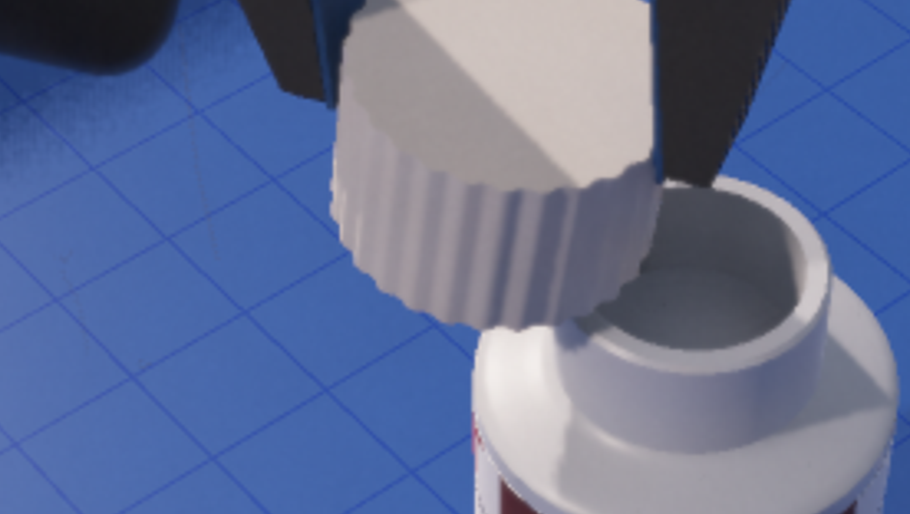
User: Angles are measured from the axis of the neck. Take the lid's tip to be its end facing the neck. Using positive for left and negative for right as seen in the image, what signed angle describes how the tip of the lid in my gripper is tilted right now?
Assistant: 7°
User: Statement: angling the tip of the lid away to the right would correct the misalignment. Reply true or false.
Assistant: true
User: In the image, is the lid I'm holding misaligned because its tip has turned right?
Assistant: No
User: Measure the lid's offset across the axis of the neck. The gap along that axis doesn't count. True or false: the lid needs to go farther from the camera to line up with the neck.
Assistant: False
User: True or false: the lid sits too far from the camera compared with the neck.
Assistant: True
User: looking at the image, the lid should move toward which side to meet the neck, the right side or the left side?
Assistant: the right side
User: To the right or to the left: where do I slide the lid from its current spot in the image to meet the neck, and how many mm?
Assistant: To the right, 21.9 mm
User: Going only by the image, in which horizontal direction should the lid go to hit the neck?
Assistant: Rightward
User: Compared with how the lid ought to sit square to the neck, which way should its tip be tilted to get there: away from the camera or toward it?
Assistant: Toward it
